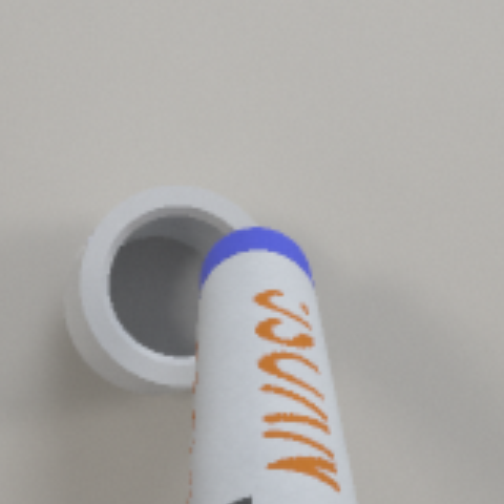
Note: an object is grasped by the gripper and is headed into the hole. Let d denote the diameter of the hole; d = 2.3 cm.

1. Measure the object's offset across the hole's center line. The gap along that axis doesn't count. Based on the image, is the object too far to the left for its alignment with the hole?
No
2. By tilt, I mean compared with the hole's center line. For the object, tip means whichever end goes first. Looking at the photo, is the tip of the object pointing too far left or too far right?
It's pointing too far right.
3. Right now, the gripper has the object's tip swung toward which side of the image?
Right
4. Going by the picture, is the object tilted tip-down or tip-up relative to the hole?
tip-up
